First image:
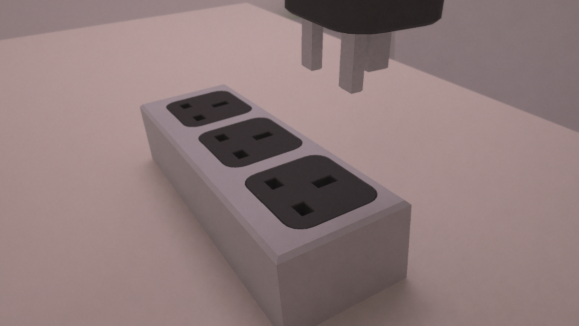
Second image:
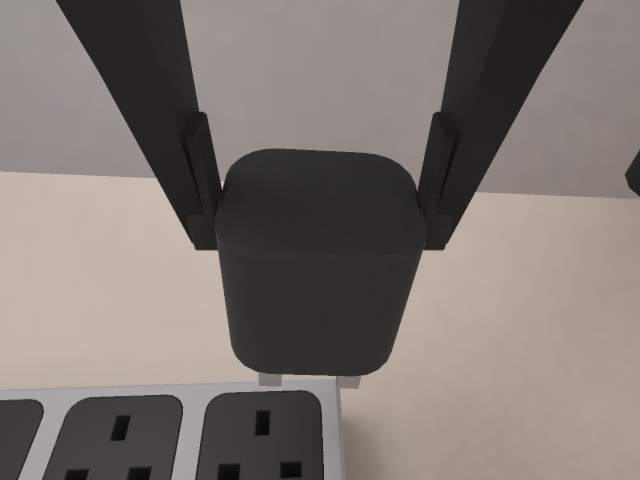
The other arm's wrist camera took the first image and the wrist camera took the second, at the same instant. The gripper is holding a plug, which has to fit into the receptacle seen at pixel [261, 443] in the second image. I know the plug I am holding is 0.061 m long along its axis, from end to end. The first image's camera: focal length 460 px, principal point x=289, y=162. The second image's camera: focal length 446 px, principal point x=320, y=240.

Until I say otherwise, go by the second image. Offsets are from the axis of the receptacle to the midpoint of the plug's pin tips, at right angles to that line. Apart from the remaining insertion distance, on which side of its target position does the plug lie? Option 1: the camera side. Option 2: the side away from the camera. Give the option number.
2
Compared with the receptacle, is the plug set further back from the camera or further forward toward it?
Further back
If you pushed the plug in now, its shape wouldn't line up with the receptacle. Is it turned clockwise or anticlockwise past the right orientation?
It's turned clockwise past it.
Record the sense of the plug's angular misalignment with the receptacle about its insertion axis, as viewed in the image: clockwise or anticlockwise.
clockwise
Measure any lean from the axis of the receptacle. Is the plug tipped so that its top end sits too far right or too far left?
right
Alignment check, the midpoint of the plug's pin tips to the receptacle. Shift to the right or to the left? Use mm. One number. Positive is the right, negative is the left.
-20
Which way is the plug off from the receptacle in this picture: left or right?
right
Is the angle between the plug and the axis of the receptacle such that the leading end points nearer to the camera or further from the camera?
nearer
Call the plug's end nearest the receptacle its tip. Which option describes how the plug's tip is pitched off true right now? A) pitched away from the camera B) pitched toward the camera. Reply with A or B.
B
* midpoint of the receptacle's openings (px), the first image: x=308, y=187
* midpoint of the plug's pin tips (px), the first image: x=355, y=73
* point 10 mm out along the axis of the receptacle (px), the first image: x=307, y=165
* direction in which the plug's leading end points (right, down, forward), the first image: [0.00, 0.86, 0.51]
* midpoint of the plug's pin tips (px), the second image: x=309, y=353
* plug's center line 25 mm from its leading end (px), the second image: x=313, y=301
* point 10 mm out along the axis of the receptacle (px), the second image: x=258, y=432
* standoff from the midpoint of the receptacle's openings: 49 mm
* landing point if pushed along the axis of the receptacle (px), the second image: x=311, y=418
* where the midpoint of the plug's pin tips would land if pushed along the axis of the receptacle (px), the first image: x=355, y=201
